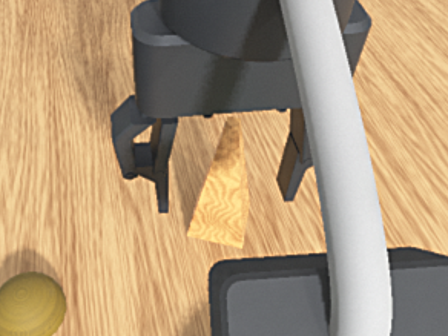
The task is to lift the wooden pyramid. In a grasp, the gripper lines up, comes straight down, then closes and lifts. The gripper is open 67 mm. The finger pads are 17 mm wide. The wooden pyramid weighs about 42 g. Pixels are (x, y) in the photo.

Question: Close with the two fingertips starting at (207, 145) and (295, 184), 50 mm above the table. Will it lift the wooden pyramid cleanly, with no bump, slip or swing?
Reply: No
